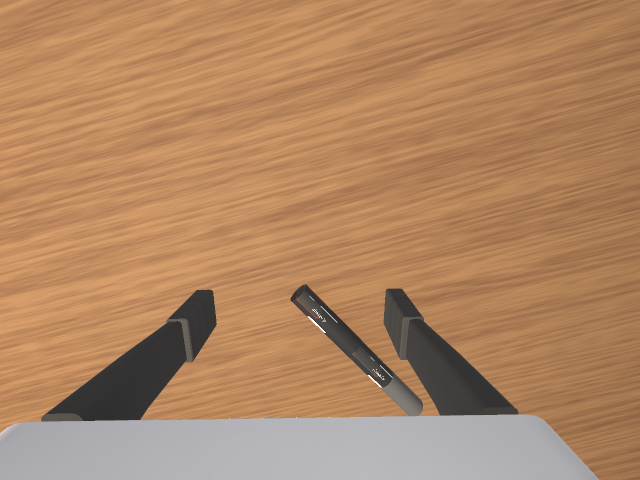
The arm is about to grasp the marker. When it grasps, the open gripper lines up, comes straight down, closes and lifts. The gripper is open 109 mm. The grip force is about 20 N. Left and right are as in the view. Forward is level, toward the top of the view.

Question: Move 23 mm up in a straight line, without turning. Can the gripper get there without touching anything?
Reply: Yes.
